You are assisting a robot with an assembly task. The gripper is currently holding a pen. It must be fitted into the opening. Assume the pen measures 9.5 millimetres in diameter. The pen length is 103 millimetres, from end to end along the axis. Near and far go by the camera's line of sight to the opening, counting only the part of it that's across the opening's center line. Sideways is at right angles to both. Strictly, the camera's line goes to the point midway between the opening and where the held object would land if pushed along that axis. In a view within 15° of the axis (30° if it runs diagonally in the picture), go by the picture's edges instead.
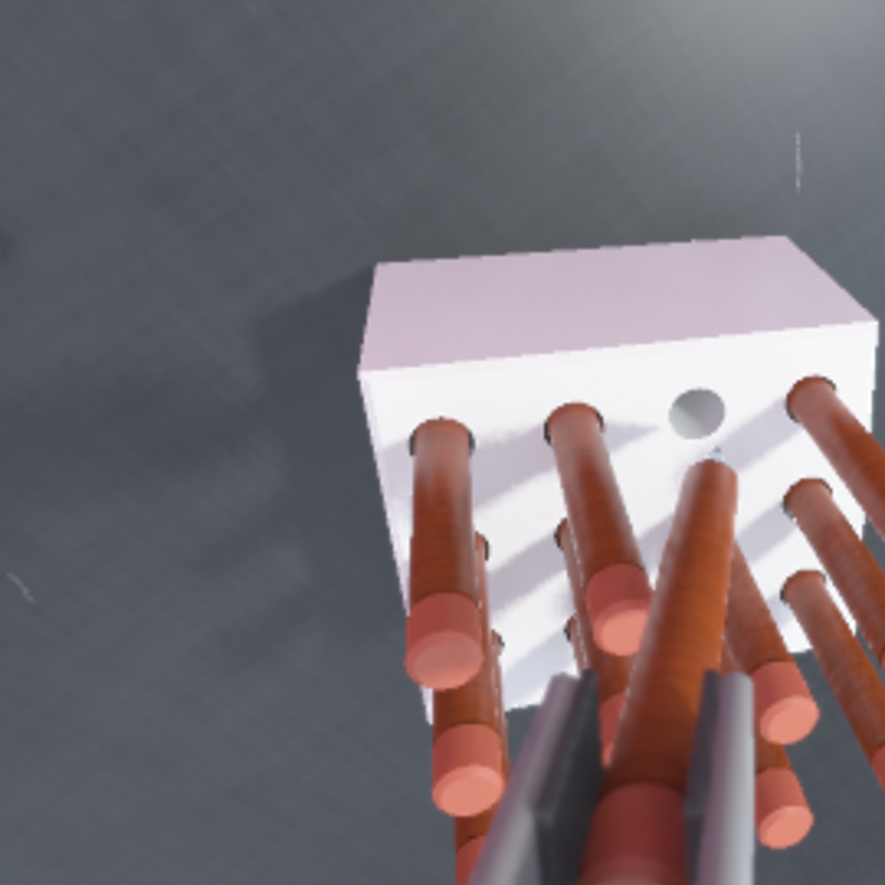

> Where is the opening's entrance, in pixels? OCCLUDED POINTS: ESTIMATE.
(697, 414)
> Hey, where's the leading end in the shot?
(717, 449)
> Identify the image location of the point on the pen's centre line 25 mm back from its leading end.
(706, 506)
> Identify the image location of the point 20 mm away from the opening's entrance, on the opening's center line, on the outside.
(723, 463)
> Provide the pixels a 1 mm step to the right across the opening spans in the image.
5.1
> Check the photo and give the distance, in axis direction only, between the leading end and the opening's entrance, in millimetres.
18.3
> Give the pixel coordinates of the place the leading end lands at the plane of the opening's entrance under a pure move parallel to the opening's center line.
(694, 405)
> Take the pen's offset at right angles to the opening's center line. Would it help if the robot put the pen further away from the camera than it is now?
Yes
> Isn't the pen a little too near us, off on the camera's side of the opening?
Yes
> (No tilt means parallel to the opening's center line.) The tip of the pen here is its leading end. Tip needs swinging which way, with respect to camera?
Toward the camera.
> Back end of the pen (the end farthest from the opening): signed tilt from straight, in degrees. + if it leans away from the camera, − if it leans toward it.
-15°
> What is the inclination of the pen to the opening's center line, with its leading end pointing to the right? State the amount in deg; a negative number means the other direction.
13
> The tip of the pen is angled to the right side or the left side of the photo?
It is angled to the right side.
